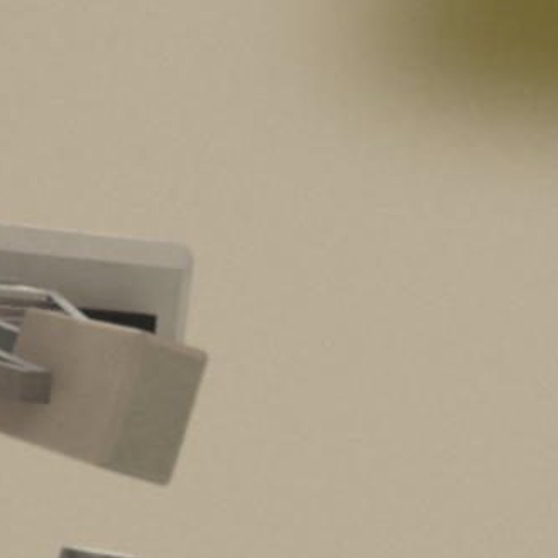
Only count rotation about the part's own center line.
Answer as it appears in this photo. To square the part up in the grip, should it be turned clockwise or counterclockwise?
Counterclockwise
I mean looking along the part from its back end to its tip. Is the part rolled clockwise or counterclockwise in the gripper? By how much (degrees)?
Counterclockwise, 13°
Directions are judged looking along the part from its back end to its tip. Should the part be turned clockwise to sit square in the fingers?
Yes
